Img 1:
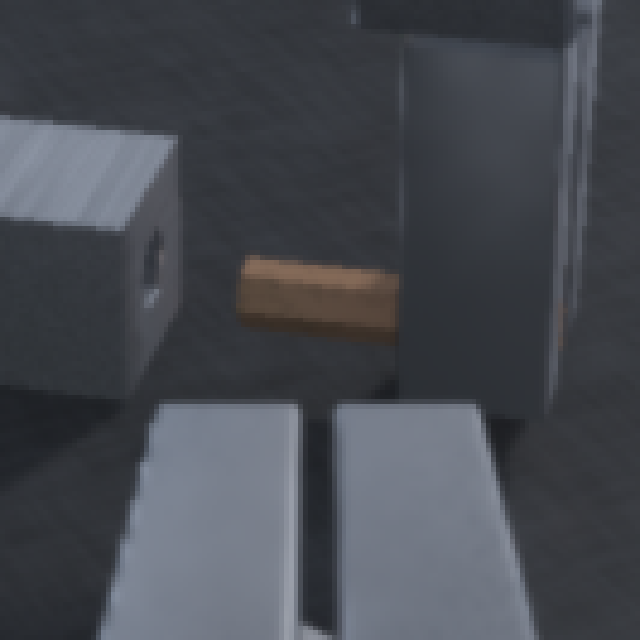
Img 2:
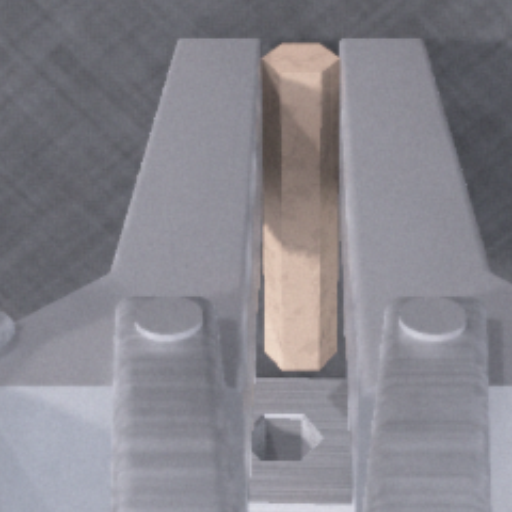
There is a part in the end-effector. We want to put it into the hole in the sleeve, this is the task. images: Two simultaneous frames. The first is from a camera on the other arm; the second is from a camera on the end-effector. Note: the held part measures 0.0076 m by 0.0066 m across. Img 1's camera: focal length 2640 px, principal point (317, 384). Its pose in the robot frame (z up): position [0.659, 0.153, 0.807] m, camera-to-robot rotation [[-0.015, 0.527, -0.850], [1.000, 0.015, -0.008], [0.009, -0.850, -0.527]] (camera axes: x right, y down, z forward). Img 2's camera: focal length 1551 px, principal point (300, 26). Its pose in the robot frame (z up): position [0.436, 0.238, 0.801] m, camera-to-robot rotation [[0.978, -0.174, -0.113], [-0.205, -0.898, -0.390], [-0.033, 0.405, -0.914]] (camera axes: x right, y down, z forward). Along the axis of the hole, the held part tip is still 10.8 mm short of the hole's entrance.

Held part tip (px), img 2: (300, 351)
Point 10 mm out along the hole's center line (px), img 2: (281, 360)
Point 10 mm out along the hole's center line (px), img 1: (241, 278)
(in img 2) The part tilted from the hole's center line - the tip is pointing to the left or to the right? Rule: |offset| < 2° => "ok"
ok
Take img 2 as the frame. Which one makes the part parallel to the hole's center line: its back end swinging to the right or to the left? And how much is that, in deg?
0.0°
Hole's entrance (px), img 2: (282, 436)
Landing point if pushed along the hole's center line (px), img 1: (148, 280)
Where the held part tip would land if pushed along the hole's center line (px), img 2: (300, 434)
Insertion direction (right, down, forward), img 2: [0.00, 0.91, 0.41]
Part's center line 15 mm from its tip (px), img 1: (380, 308)
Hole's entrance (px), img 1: (153, 267)
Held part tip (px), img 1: (244, 292)
